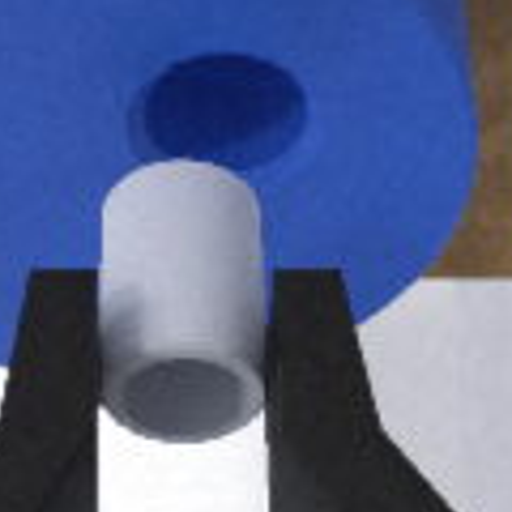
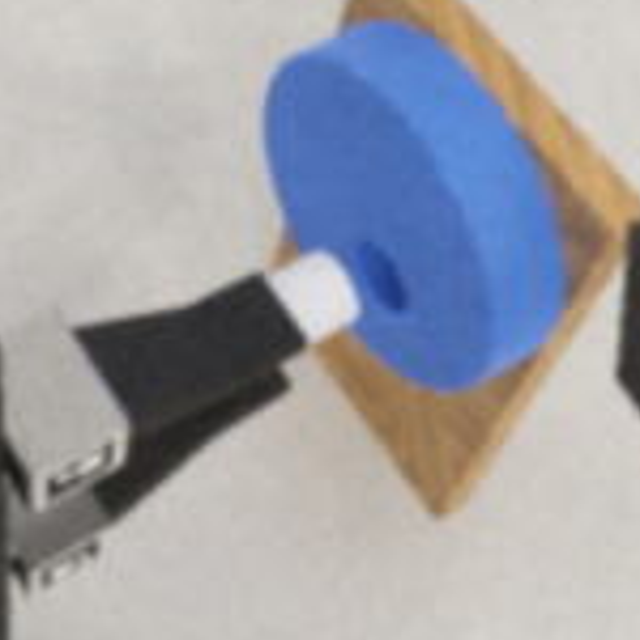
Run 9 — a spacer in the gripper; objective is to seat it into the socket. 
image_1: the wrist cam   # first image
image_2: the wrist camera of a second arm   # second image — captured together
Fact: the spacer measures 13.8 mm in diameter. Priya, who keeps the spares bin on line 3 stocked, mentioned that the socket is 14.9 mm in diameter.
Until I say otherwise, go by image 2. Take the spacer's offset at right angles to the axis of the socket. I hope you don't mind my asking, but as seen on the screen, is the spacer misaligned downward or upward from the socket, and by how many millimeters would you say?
Upward, 3 mm
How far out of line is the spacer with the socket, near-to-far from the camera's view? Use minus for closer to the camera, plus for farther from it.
-3 mm
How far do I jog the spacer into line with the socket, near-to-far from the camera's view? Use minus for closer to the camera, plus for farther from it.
+3 mm
